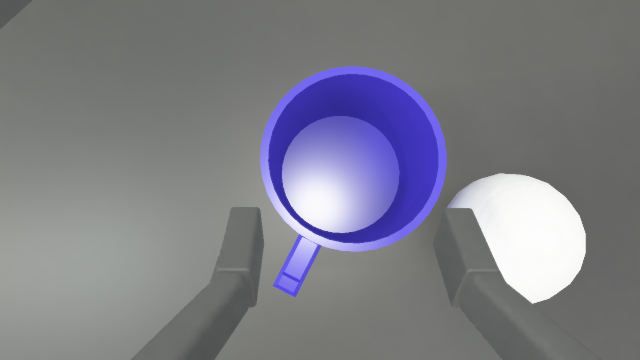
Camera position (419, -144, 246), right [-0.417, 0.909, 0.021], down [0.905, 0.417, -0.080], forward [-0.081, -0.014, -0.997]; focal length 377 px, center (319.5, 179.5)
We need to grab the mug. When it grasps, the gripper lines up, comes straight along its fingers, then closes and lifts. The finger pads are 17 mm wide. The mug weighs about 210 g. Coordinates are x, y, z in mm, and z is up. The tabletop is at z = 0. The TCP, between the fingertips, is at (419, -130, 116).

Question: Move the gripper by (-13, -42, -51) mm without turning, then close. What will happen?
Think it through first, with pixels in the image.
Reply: Open fingertips: (208, 160) and (332, 161)
Their height above the table: 65 mm
Way in: clear.
The fingers overlap it by 29 mm from their tips.
Width at the pads: 10 mm
Once gripped, the pads press on it about 10° from head-on.
Weight: about 210 g
Center of mass: (340, 177)
The pads can hold that.
Answer: It's held firmly, and lifts cleanly.
